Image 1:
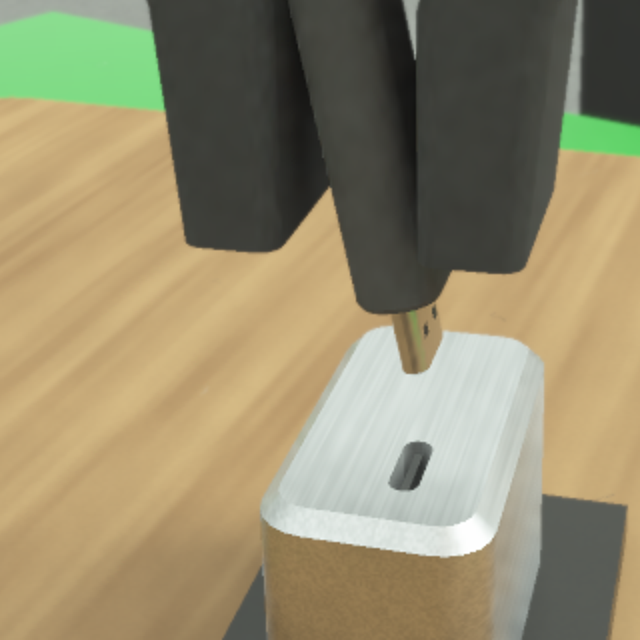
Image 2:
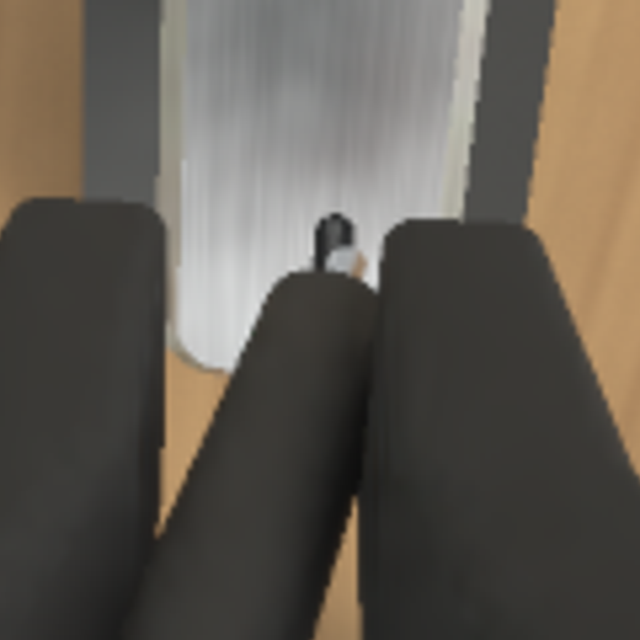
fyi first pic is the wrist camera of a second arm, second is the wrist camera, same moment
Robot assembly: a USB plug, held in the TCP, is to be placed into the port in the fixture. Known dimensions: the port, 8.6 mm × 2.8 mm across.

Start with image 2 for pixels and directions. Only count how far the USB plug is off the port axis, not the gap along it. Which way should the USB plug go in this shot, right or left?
It should go left.
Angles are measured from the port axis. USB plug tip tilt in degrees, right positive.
11
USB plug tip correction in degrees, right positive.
-11
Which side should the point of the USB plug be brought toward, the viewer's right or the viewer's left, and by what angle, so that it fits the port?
The viewer's left, 11°
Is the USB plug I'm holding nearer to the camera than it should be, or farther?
It's nearer than it should be.
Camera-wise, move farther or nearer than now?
Farther
